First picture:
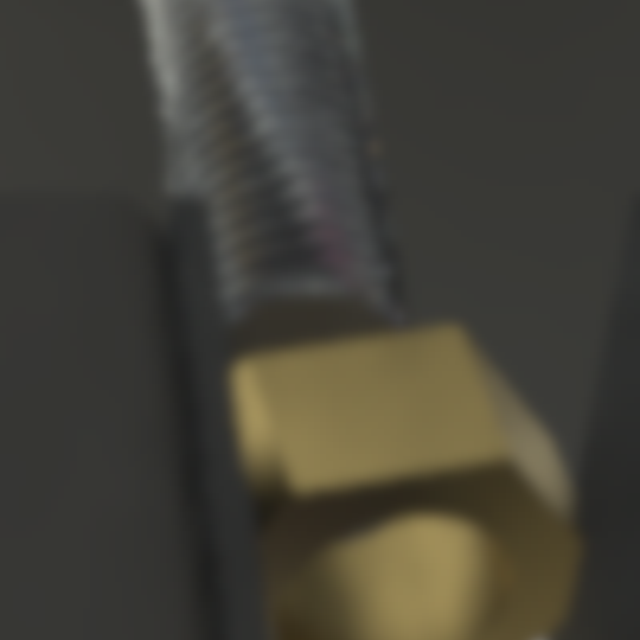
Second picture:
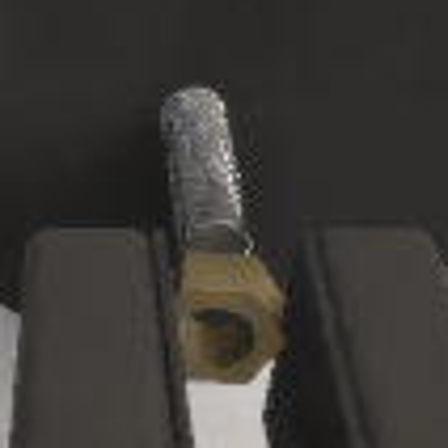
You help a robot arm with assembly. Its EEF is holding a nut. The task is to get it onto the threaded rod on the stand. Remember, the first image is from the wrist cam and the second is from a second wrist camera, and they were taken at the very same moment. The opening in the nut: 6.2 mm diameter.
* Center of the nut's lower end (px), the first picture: (340, 465)
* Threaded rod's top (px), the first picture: (305, 367)
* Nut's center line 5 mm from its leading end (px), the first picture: (391, 601)
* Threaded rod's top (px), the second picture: (215, 249)
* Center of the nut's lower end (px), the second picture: (218, 297)
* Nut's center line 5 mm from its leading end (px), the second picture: (215, 337)
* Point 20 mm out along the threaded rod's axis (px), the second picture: (247, 424)
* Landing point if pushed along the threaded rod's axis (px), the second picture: (211, 258)
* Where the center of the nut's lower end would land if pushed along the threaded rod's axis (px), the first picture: (319, 341)
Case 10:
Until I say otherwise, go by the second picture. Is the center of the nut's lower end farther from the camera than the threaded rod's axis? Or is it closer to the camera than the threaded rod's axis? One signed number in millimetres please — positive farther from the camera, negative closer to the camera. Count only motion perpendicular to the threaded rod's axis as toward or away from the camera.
1
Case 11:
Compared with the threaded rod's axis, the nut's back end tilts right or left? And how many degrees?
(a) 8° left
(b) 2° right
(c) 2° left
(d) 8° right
a
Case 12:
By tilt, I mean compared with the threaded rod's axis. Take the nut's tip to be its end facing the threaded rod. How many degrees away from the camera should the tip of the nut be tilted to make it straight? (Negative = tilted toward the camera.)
-4°
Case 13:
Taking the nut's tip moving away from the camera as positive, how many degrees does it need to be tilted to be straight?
-4°
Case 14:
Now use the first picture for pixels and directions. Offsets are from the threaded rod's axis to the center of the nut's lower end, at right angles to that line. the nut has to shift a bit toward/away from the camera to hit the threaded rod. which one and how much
away, 1 mm
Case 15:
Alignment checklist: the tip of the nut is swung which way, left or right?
left
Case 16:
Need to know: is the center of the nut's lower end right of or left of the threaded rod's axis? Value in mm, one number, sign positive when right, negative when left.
0
